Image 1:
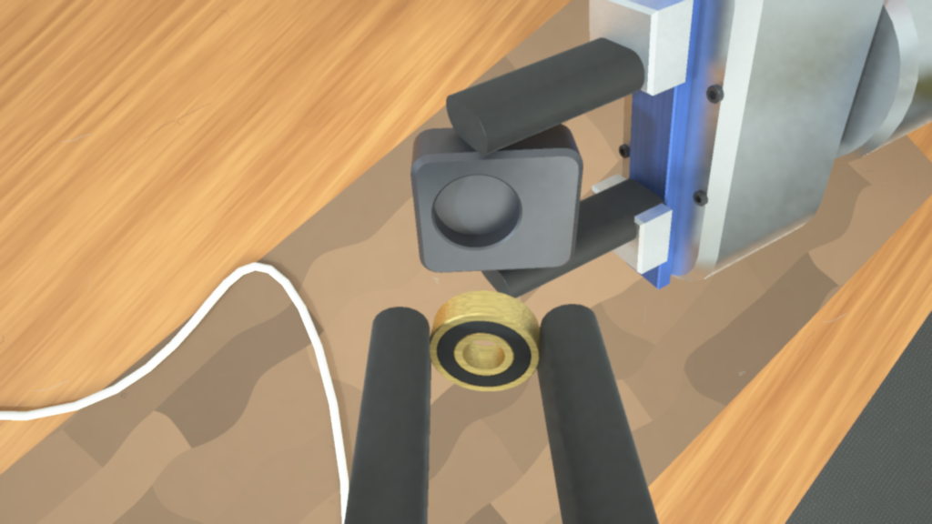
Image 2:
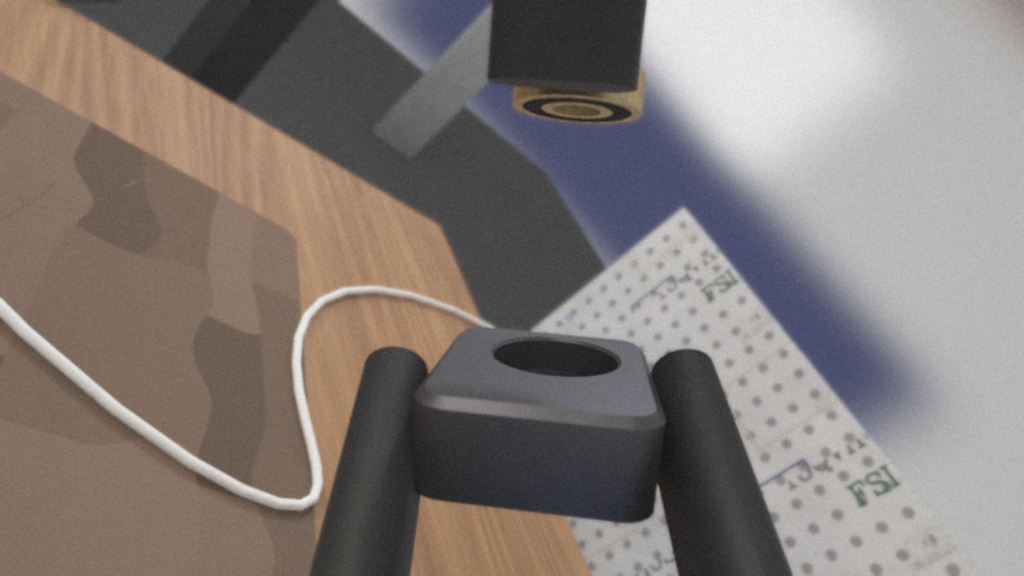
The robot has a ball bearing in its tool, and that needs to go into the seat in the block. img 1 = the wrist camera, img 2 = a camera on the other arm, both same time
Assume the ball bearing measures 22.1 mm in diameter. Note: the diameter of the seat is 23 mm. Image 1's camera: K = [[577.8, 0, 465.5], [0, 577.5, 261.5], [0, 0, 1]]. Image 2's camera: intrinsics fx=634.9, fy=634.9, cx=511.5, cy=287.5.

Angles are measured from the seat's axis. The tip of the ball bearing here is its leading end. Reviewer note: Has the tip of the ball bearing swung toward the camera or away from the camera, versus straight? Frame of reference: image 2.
The tip has swung 7° toward the camera.
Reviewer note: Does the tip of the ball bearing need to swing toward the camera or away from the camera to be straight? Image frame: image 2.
The tip needs to swing 7° away from the camera.
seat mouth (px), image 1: x=476, y=214
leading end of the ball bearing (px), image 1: x=486, y=331
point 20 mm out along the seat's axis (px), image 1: x=480, y=260
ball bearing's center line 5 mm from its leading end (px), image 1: x=484, y=349
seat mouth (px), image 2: x=555, y=354
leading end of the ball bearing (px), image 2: x=576, y=110
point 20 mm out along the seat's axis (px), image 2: x=564, y=247
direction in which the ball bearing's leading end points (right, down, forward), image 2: [-0.10, 0.99, 0.07]
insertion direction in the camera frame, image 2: [-0.07, 0.98, 0.20]
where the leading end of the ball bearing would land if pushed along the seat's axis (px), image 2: x=555, y=354
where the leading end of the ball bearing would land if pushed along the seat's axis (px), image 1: x=476, y=214
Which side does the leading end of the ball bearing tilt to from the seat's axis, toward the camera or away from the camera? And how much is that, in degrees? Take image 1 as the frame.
1 deg away
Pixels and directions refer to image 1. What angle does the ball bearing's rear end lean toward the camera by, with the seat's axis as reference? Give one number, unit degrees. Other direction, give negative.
1
